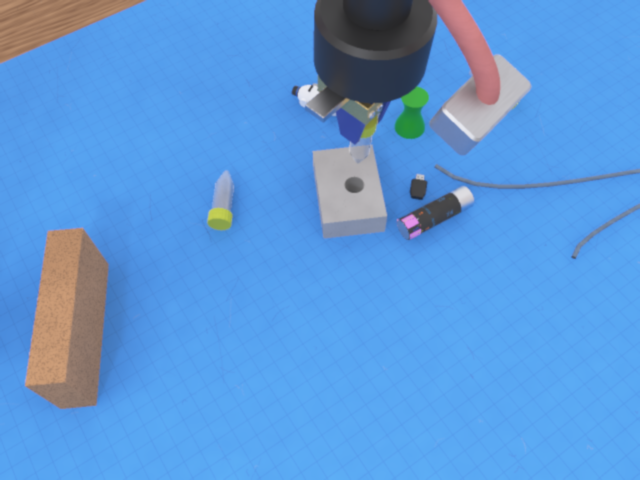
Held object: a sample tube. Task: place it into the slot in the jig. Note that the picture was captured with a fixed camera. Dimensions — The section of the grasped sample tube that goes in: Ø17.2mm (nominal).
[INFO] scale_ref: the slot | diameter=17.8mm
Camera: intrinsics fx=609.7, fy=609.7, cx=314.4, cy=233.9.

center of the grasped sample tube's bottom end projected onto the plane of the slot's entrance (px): (356, 180)
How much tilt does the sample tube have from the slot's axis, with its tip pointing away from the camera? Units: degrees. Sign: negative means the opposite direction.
2
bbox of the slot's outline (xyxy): [344, 176, 364, 193]
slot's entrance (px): (354, 184)
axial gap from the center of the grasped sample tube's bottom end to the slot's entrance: 28.9 mm
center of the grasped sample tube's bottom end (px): (358, 161)
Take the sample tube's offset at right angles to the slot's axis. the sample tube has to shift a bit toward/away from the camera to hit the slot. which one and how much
toward, 4.7 mm
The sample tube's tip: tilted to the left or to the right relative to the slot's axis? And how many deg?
2° left
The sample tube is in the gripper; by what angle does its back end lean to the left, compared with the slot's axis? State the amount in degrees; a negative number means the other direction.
-2
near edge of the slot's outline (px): (353, 193)
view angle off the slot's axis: 34°
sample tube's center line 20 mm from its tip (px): (359, 147)
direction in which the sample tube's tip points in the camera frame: [-0.01, 0.46, 0.89]
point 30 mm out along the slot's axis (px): (355, 164)
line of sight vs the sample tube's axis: 35°
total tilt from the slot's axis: 3°
